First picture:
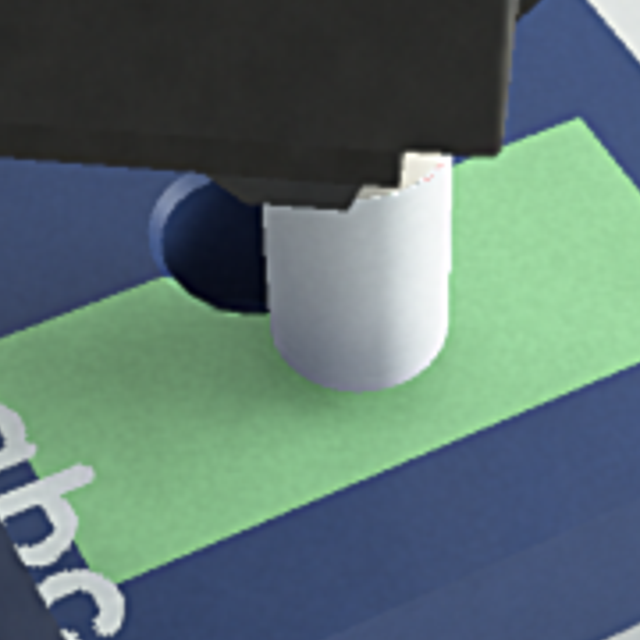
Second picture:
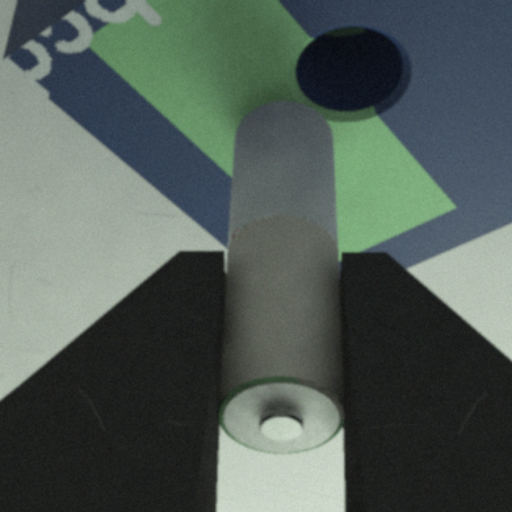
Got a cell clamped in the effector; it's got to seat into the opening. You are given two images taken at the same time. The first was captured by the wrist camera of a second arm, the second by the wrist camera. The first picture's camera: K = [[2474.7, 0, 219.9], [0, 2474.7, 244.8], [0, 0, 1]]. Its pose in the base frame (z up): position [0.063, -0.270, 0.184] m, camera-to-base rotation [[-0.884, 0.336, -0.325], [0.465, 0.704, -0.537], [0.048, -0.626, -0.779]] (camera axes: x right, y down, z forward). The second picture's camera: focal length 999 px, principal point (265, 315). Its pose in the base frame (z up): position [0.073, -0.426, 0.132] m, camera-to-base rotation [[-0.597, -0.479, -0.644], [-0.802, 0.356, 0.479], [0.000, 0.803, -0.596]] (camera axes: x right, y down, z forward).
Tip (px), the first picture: (358, 322)
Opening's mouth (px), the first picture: (249, 236)
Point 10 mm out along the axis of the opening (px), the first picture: (257, 158)
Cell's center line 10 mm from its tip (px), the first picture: (357, 245)
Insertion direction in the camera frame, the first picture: [-0.05, 0.63, 0.78]
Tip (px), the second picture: (283, 140)
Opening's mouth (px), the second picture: (349, 76)
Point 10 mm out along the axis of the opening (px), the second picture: (353, 126)
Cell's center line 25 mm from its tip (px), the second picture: (282, 261)
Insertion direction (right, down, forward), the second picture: [0.00, -0.80, 0.60]
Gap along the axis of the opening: 2 mm
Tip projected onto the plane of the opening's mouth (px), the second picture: (283, 130)
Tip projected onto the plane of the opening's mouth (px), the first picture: (356, 338)
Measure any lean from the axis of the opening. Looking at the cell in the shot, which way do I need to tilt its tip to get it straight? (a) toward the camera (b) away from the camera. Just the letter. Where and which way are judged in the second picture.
a
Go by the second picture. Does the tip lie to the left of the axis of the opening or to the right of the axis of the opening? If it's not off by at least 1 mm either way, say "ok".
Left
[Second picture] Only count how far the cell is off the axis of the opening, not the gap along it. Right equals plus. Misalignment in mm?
-10 mm
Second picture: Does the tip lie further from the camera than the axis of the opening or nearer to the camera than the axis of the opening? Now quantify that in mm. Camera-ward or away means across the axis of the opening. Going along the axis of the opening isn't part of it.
9 mm further
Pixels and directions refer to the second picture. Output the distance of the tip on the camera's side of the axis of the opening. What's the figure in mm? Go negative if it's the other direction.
-9
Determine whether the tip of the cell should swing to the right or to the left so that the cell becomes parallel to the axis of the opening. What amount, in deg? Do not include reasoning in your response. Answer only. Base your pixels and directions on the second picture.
1 deg left
